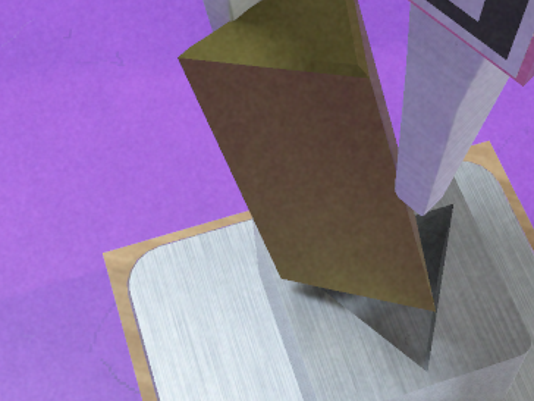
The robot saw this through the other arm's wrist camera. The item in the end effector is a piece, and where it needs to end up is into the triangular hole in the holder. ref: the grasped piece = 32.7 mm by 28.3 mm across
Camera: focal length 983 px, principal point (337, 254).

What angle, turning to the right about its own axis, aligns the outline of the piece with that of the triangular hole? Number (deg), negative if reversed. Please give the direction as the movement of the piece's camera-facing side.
-18

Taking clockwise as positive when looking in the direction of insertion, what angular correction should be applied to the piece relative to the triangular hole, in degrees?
18°

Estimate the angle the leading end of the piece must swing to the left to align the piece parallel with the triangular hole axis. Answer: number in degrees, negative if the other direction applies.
16

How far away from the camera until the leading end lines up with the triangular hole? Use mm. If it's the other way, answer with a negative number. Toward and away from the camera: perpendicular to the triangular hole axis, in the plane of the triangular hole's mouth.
1.3

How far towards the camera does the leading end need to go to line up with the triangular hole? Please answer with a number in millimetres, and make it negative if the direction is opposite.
-1.3

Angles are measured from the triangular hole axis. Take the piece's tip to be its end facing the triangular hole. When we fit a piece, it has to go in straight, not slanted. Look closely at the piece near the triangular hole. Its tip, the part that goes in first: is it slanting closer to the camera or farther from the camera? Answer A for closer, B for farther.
A

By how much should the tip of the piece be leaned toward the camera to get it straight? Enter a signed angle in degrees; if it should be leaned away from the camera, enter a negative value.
-10°

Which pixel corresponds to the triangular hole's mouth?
(386, 274)

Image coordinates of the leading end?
(375, 260)

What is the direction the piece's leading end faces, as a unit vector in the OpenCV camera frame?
[0.24, 0.62, 0.75]

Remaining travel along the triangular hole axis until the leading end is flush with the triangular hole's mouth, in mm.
8.3 mm

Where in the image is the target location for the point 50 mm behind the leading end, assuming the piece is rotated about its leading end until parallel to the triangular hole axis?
(391, 106)

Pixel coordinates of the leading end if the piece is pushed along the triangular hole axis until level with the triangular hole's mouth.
(373, 279)

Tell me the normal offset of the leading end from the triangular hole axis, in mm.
3.0 mm
